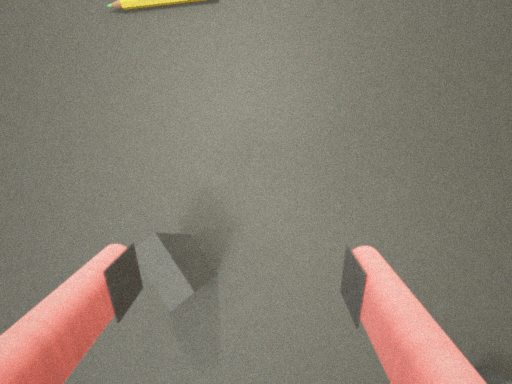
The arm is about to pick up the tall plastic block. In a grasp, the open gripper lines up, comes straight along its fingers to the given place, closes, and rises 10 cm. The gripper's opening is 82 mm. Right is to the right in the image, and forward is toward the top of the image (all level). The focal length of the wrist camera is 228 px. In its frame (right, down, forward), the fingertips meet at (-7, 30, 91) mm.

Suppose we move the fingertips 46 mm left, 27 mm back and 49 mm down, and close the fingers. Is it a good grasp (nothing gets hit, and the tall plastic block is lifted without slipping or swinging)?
No

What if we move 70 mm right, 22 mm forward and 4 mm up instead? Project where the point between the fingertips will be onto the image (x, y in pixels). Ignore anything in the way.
(417, 211)

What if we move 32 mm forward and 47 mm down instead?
(248, 204)
